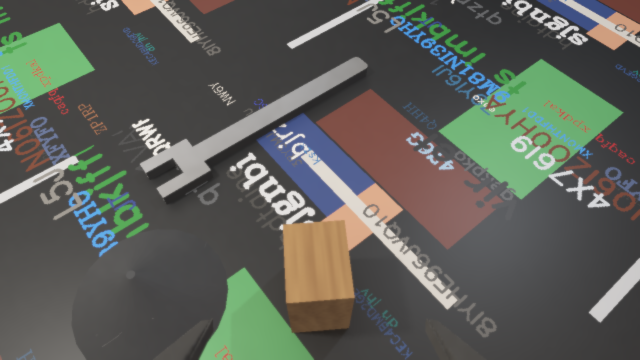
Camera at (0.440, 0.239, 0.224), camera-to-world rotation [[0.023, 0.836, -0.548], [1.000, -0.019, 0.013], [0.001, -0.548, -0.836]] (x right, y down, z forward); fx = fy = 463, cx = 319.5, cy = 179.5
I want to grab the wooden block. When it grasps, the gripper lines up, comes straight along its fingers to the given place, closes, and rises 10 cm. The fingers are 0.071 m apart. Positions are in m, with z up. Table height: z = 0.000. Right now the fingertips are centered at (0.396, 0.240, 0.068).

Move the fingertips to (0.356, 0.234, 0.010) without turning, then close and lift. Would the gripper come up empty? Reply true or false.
false
